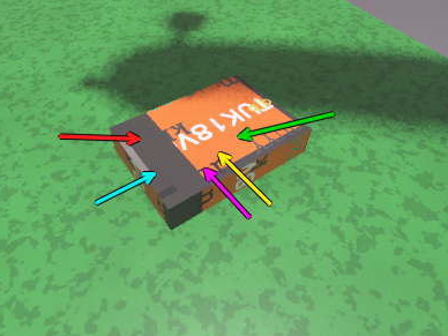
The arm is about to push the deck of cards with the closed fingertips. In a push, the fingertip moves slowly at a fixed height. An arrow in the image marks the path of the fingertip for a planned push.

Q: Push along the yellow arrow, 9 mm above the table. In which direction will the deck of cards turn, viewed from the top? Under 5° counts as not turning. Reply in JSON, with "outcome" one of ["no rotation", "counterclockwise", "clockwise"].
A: {"outcome": "no rotation"}
